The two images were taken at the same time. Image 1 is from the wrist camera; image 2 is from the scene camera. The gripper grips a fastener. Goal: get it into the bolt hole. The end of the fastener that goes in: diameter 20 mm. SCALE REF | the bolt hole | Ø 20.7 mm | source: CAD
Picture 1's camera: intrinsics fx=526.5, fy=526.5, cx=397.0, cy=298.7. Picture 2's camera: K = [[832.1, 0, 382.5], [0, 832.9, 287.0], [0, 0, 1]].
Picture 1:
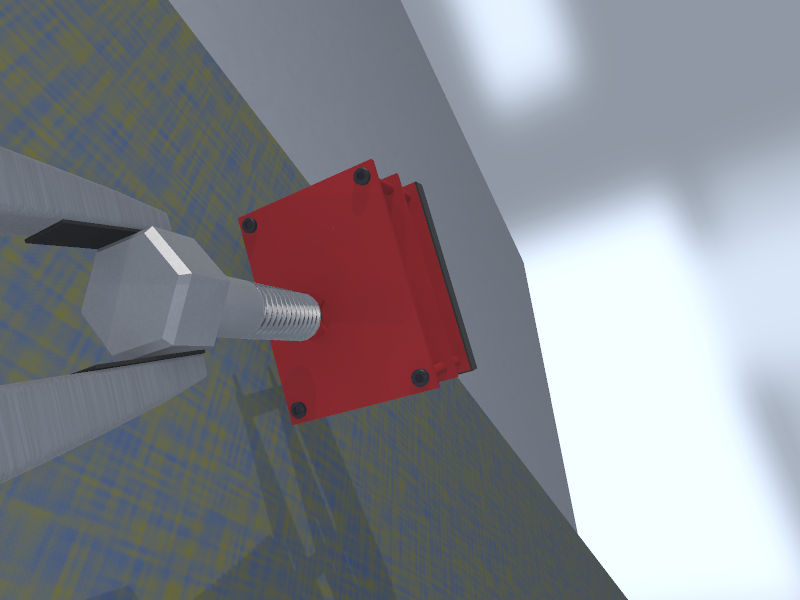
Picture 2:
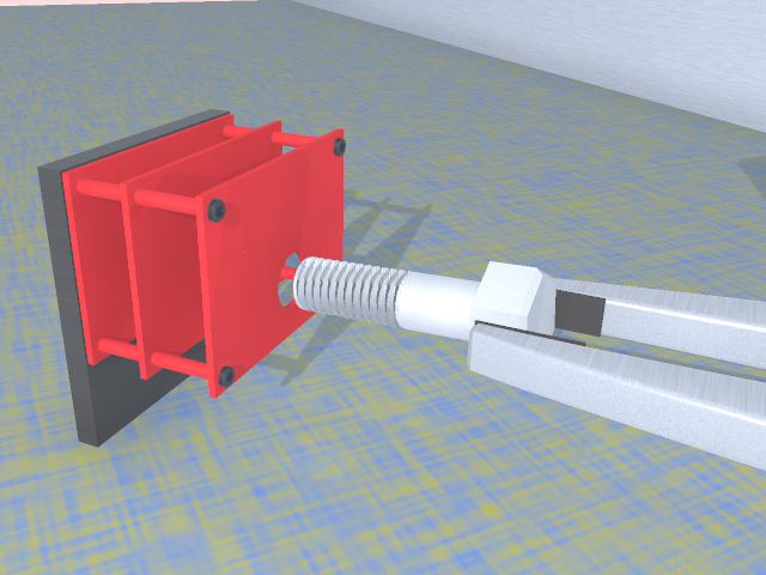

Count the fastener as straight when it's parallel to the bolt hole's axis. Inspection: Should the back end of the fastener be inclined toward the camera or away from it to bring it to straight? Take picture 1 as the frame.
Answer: The back end should be inclined 3° away from the camera.
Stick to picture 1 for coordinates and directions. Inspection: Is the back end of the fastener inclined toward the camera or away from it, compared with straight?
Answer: The back end is inclined 3° toward the camera.
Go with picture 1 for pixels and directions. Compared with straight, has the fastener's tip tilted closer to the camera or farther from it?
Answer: Farther from the camera.
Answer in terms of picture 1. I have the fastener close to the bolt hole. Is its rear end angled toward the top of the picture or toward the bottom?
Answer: Top
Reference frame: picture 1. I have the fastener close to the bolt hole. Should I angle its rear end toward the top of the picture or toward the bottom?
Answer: Bottom
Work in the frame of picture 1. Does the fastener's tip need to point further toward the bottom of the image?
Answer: No
